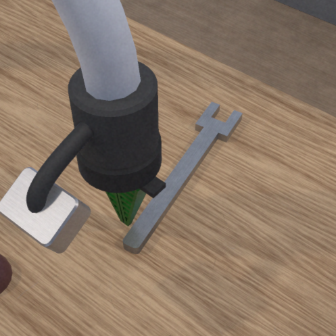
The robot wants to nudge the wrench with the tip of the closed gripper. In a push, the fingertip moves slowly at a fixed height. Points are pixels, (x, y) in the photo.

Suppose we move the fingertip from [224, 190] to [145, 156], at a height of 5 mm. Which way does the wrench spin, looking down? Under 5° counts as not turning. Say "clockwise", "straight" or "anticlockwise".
clockwise
